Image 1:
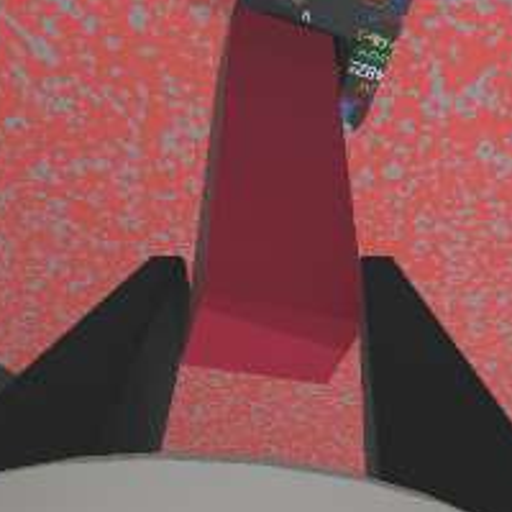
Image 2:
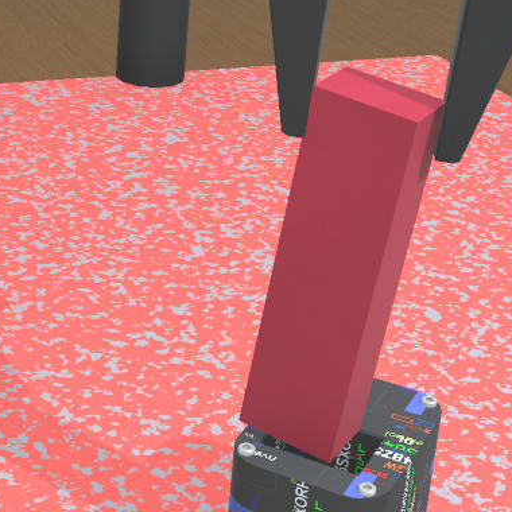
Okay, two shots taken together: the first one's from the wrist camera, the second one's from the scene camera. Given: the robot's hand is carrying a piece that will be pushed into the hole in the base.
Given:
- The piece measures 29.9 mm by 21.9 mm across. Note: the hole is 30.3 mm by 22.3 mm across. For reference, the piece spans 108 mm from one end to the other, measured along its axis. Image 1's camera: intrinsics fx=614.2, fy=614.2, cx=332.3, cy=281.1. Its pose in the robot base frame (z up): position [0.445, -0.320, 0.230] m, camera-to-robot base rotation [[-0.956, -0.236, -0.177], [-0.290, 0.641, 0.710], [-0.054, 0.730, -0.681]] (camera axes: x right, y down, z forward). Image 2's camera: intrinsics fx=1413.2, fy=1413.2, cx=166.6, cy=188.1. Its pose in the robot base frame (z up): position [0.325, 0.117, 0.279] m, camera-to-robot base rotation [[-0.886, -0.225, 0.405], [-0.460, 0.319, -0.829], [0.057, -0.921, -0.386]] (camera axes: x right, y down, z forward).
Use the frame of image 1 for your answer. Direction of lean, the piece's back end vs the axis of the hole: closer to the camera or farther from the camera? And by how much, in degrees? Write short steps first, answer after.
Tip at (273, 53)
50 mm back along its center line: (273, 155)
If it were straight, that would be at (249, 150)
The difference has a component of 0.3 px farther from the camera
At about 3.29 px/mm, that's 0.3 / 3.29 = 0.1 mm
Its back end leans asin(0.1 / 50) = 0° that way
Answer: 0°
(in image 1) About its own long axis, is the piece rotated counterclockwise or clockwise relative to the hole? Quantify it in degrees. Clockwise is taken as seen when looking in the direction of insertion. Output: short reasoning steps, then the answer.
Across its tip, its midline runs from (225, 39) to (320, 68)
Matched to the hole, that would run from (224, 41) to (321, 65)
So it's rolled about 3° clockwise
Answer: clockwise, 3°
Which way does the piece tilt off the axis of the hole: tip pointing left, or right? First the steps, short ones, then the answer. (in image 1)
Tip at (273, 53)
50 mm back along its center line: (273, 155)
If it were straight, that would be at (249, 150)
The difference has a component of 23.6 px right
At about 4.07 px/mm, that's 23.6 / 4.07 = 5.8 mm
Its back end leans asin(5.8 / 50) = 7° that way, so its tip points left
Answer: left
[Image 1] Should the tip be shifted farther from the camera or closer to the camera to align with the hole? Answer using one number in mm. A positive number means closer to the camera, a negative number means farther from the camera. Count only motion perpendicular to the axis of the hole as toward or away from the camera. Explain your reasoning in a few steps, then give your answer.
Image 1: tip at (273, 53), hole at (299, 60)
Image 2: tip at (299, 425), hole at (322, 439)
Let g be the gap along the axis, d the offset away from image 1's camera, and s the offset to the right in image 1
s ≈ -7.9 mm
In image 1 it looks -0.3 mm out along the axis: 0.47 g + 0.88 d + 0.04 s = -0.3
In image 2 it looks 3.3 mm out along the axis: 0.85 g - 0.51 d - 0.14 s = 3.3
Solving: g = 2.0 mm, d = -1.0 mm
Answer: -1.0
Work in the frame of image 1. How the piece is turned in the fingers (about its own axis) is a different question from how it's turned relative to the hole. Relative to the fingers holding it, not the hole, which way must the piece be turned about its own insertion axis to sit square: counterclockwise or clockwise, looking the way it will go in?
Counterclockwise
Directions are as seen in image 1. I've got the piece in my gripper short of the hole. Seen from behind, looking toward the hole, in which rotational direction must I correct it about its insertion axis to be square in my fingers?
Counter-clockwise
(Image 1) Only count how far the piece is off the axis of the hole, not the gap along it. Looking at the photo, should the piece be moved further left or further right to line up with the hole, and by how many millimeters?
Further right, 7.9 mm
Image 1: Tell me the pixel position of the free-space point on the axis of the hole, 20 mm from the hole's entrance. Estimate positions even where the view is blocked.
(292, 94)
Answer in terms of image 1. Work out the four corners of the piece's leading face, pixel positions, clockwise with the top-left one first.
(233, 4), (332, 35), (309, 97), (217, 71)
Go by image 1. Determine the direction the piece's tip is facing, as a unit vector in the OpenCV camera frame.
[-0.06, -0.75, 0.66]
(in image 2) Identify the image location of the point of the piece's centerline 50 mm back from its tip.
(335, 280)
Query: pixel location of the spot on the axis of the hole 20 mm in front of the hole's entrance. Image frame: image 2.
(329, 381)
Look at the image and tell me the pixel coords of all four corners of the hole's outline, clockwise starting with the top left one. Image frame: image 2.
(290, 408), (384, 437), (357, 474), (260, 442)
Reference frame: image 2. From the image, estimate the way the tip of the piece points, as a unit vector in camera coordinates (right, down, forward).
[-0.16, 0.89, 0.43]
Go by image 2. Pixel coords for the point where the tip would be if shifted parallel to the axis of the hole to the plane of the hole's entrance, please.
(298, 430)
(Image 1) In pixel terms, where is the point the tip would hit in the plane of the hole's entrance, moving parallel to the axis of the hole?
(274, 50)
